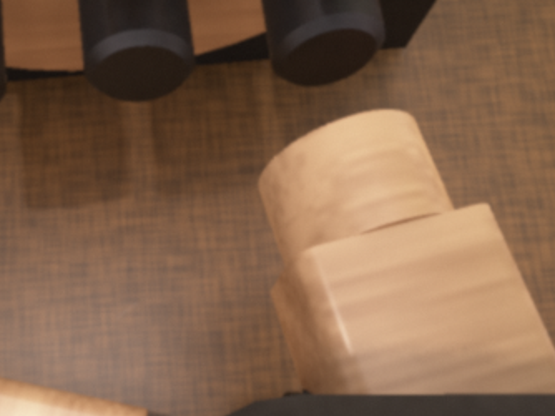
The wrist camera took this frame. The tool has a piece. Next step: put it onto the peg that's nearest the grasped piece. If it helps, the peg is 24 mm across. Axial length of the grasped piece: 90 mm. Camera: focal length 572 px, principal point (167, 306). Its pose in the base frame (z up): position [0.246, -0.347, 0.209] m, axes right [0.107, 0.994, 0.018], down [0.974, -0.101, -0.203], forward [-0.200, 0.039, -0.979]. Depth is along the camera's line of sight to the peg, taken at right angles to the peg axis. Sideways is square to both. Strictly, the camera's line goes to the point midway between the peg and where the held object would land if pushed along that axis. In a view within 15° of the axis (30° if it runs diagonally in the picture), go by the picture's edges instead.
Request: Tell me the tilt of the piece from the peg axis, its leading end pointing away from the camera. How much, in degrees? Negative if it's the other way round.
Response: 0
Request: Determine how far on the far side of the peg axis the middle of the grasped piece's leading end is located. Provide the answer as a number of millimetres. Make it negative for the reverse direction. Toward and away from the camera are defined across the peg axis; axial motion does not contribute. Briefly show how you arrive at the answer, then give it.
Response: Leading end at (334, 159), peg at (328, 59)
Gap along the axis ≈ 23.2 mm
Pushed straight on, it lands at (316, 59)
Its miss has a component of 3.3 px towards the camera
Scale that way ≈ 2.59 px/mm
Offset = 3.3 / 2.59 = 1.3 mm
Final answer: -1.3
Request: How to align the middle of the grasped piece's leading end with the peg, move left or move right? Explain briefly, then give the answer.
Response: Leading end at (334, 159), peg at (328, 59)
Gap along the axis ≈ 23.2 mm
Pushed straight on, it lands at (316, 59)
Its miss has a component of 11.7 px left
Scale that way ≈ 4.94 px/mm
Offset = 11.7 / 4.94 = 2.4 mm
Final answer: right
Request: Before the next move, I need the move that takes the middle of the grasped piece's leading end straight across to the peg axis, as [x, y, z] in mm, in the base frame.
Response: [0.0, 2.7, -0.3]
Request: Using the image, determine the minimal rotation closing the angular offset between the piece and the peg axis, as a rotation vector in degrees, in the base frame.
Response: [0, 4, -9]
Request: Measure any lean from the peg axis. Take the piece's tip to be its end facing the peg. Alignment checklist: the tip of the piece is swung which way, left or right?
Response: left
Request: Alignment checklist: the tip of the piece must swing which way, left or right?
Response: right
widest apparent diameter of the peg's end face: 99 px
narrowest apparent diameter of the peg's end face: 51 px
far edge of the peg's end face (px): (332, 83)
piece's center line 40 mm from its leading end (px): (405, 342)
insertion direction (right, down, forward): [-0.11, -0.97, 0.20]
